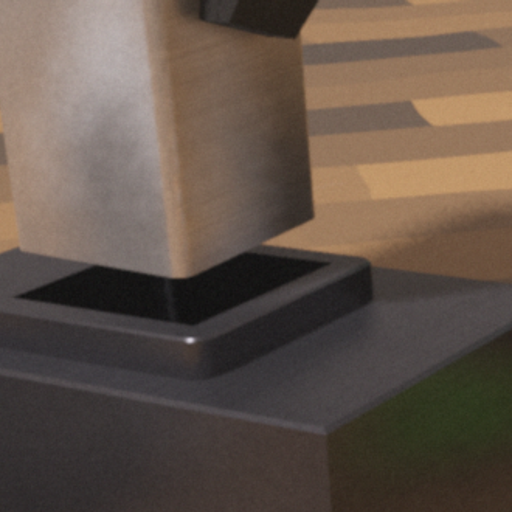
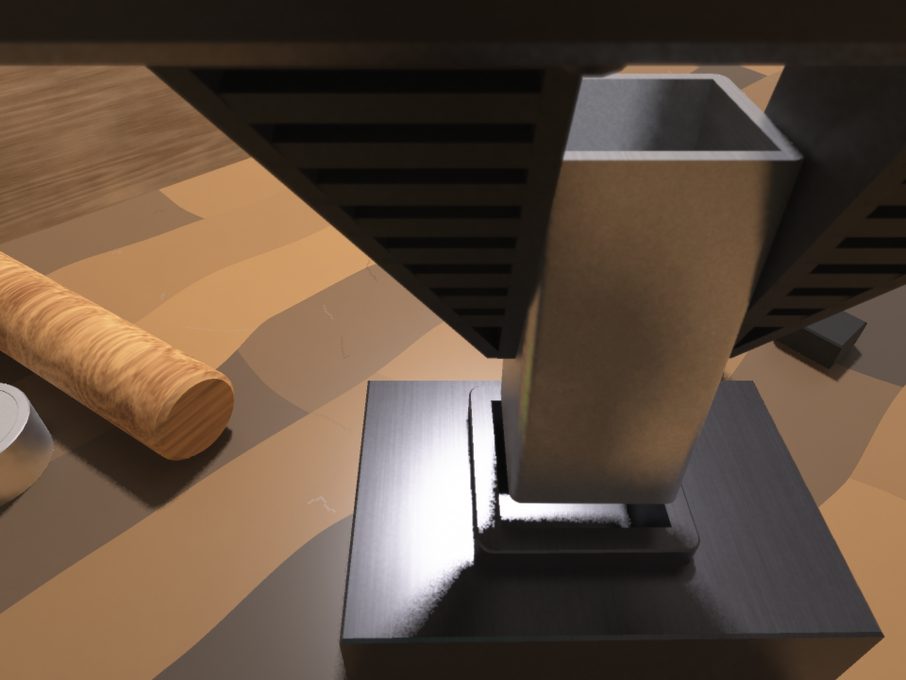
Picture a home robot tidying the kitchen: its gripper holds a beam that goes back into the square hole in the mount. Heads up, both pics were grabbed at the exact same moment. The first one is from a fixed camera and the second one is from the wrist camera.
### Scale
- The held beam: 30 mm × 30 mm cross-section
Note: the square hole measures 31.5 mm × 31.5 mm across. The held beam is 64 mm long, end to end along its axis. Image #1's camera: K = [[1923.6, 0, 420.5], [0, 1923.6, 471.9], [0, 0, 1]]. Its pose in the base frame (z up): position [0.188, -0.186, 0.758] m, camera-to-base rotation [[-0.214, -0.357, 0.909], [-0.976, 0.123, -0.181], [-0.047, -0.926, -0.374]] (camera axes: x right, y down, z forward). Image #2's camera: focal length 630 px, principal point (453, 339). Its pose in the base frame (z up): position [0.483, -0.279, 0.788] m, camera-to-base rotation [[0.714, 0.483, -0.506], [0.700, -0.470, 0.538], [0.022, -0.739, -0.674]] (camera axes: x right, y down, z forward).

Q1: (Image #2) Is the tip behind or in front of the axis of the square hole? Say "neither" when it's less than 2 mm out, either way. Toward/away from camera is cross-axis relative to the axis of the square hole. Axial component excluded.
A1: neither

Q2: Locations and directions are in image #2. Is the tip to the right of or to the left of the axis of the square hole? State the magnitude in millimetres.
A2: Right, 0.6 mm

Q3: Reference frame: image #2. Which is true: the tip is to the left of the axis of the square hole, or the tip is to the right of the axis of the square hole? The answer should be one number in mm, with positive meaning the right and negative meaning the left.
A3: 0.6

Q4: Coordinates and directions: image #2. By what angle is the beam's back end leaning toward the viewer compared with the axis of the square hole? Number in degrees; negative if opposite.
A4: -2

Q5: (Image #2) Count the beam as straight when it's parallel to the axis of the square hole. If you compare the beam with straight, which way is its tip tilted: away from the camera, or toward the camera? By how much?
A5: Toward the camera, 2 degrees

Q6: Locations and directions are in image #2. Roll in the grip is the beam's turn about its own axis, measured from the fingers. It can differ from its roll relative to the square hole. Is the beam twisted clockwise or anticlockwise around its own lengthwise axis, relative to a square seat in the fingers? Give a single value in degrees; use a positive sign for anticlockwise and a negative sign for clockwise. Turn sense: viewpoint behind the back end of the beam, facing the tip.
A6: 0

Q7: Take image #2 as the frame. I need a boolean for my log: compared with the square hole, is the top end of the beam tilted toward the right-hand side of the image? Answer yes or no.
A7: no
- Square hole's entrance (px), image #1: (174, 280)
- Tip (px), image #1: (169, 232)
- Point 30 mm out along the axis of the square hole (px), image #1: (153, 62)
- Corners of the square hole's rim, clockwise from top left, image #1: (11, 297), (158, 240), (332, 263), (193, 326)
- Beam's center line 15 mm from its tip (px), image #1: (157, 125)
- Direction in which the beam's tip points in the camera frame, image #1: [0.05, 0.91, 0.42]
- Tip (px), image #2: (581, 439)
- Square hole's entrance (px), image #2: (573, 458)
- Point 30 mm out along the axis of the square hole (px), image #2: (599, 350)
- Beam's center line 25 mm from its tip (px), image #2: (600, 341)
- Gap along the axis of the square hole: 6.6 mm
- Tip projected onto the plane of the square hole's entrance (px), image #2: (576, 459)
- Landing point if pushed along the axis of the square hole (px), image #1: (173, 278)
